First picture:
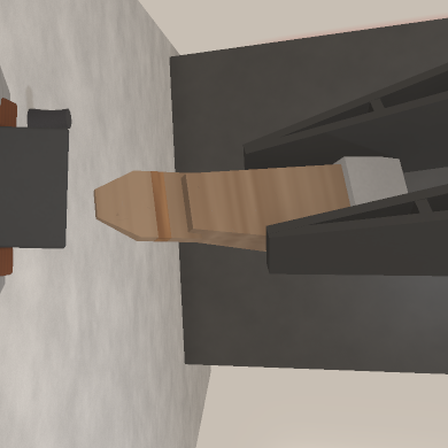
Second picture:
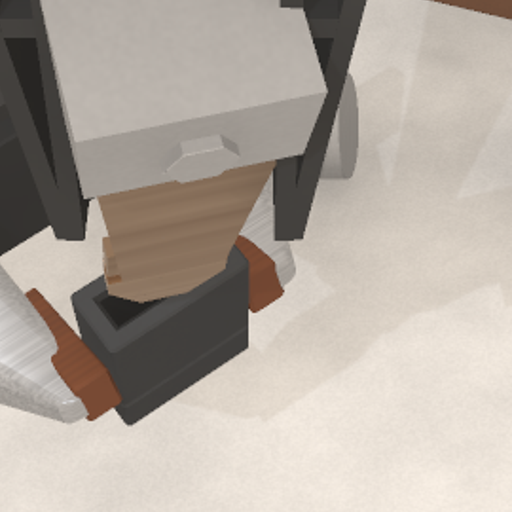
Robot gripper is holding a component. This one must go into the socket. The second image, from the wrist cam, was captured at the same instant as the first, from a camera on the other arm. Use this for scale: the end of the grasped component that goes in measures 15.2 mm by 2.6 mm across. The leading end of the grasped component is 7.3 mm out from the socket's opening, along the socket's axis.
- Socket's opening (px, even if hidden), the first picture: (64, 189)
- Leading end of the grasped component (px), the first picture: (95, 204)
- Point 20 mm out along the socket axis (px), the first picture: (162, 192)
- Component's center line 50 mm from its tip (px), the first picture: (309, 211)
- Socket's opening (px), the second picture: (160, 279)
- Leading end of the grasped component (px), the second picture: (163, 293)
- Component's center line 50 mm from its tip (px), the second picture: (175, 136)
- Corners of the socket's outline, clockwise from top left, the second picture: (98, 299), (201, 234), (220, 258), (117, 325)
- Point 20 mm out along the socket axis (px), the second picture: (151, 210)
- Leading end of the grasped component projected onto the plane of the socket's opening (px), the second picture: (166, 316)
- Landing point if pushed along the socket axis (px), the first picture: (60, 203)

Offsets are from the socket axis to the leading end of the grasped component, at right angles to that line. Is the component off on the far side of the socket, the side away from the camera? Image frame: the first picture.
Yes

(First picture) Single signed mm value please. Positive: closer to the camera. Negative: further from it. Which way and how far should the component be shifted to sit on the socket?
5.0

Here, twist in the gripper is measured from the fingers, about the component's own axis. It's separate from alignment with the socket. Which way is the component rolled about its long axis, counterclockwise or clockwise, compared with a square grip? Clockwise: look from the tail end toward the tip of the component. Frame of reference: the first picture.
Counterclockwise

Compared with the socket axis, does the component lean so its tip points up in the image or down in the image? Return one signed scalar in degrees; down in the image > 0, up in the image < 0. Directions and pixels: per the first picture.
-1

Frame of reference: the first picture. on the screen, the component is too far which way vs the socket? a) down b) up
a

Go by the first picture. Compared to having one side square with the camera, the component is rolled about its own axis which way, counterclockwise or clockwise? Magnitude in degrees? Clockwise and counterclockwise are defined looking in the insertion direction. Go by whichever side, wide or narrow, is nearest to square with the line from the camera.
Clockwise, 23°

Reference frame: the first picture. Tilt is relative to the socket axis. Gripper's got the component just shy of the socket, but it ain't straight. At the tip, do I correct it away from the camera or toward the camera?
Away

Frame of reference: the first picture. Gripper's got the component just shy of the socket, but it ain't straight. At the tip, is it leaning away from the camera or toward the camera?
Toward

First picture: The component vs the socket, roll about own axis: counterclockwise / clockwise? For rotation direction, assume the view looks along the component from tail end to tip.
Clockwise

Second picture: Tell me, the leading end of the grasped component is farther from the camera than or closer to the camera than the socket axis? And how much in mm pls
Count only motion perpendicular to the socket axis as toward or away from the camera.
Closer, 5.7 mm

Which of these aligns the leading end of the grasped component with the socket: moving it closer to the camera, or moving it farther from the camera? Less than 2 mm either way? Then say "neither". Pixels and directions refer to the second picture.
Farther
